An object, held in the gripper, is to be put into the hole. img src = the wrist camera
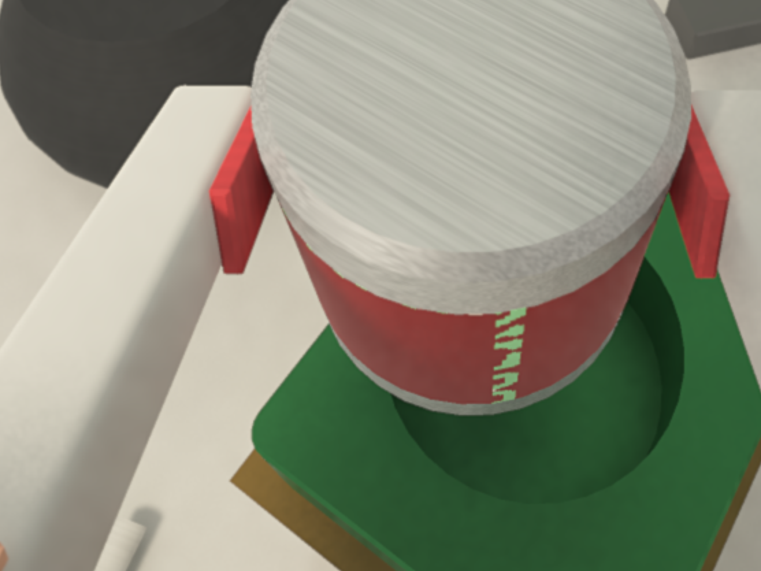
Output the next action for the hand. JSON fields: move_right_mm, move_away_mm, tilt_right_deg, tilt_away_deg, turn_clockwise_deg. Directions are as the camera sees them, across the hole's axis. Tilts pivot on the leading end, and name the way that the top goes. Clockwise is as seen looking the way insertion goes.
{"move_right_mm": 10.1, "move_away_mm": -5.0, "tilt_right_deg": 0, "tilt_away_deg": 0, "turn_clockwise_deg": 0}
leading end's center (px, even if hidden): [473, 260]
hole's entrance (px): [533, 339]
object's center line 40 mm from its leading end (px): [472, 114]
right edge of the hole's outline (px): [684, 350]
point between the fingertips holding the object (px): [472, 123]
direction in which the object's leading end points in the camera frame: [-0.01, 0.58, 0.82]
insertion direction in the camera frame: [0.00, 0.57, 0.82]
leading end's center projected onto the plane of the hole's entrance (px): [474, 305]
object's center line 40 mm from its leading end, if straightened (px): [471, 114]
